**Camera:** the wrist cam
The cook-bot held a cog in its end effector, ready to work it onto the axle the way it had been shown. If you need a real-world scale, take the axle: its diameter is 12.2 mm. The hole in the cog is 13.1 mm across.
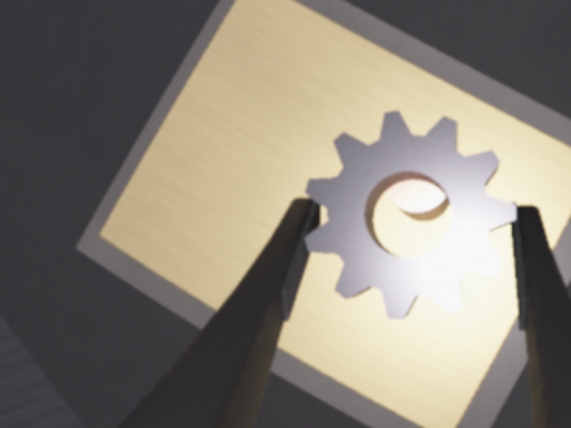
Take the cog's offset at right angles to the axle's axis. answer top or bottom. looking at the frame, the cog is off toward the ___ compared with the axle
bottom

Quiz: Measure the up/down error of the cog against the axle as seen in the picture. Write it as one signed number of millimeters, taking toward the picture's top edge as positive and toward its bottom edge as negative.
-8 mm

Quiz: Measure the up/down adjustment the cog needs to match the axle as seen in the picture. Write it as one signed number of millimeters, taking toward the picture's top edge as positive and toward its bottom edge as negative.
+8 mm
